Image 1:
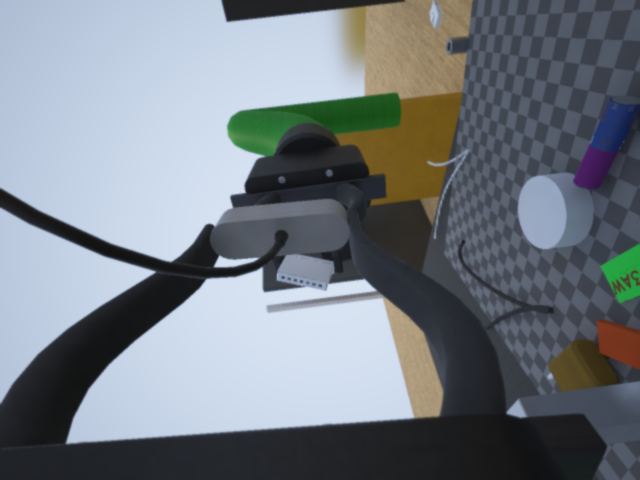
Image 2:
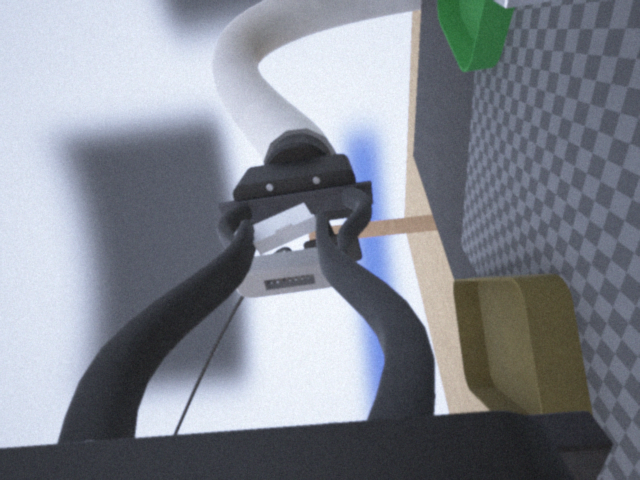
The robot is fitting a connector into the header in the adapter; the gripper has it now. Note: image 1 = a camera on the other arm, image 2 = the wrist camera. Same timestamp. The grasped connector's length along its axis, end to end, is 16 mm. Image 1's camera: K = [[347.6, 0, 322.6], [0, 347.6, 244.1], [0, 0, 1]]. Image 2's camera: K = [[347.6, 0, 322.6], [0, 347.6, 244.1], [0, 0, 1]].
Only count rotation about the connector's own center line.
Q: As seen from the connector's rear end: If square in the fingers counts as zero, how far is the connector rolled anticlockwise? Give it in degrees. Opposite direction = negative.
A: +13.1

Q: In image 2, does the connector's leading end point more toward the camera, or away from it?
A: Away
